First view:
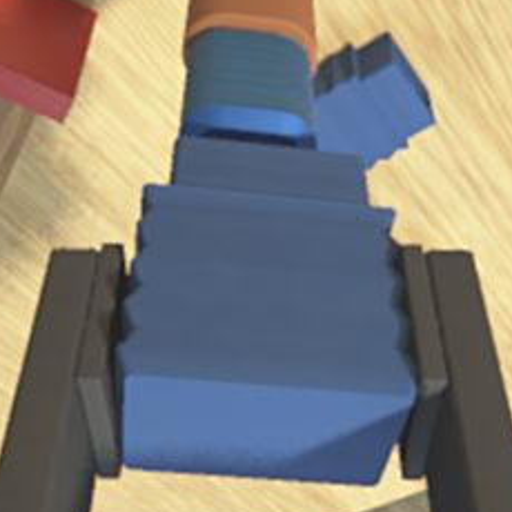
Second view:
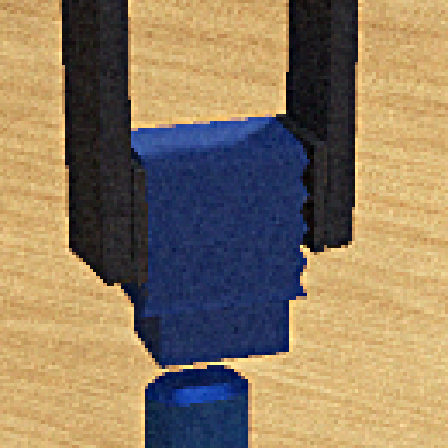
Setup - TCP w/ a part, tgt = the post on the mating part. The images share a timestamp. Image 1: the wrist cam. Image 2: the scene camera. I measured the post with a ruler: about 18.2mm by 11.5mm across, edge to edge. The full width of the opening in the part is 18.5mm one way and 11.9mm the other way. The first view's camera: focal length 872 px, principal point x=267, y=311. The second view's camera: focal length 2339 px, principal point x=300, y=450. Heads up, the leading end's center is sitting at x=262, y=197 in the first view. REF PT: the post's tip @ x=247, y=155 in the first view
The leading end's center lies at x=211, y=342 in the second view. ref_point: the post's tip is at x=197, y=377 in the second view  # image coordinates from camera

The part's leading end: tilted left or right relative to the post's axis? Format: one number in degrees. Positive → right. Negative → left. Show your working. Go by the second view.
Leading end at x=211, y=342
30 mm back along its center line: x=210, y=172
If it were straight, that would be at x=210, y=172
The difference has a component of 0.3 px right
At about 6.18 px/mm, that's 0.3 / 6.18 = 0.0 mm
Its back end leans asin(0.0 / 30) = 0° that way
Answer: 0
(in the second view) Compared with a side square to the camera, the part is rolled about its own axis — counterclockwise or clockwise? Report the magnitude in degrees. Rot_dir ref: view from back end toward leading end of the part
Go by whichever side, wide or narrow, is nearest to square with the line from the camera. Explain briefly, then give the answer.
Across its leading end, its midline runs from x=145, y=350 to x=276, y=334
Square to the camera, that would run from x=143, y=342 to x=279, y=341
So it's rolled about 16° counterclockwise
Answer: 16 degrees counterclockwise
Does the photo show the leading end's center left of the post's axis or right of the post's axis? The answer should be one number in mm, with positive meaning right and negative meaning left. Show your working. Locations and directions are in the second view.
Leading end at x=211, y=342, post at x=197, y=377
Gap along the axis ≈ 6.7 mm
Pushed straight on, it lands at x=211, y=378
Its miss has a component of 14.5 px right
Scale that way ≈ 5.92 px/mm
Offset = 14.5 / 5.92 = 2.4 mm
Answer: 2.4
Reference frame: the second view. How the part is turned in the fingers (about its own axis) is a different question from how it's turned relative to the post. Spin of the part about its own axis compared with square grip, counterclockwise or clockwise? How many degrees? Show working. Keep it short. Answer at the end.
Across its leading end, its midline runs from x=145, y=350 to x=276, y=334
Square in the fingers, that would run from x=148, y=353 to x=273, y=331
So it's rolled about 7° clockwise
Answer: 7 degrees clockwise
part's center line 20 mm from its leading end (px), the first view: x=262, y=314
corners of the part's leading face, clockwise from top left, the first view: x=173, y=133, x=366, y=154, x=340, y=253, x=167, y=237
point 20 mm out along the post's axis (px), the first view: x=244, y=262
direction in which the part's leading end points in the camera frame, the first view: [0.00, -0.72, 0.69]
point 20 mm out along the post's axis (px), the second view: x=196, y=267
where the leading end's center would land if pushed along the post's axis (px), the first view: x=262, y=164
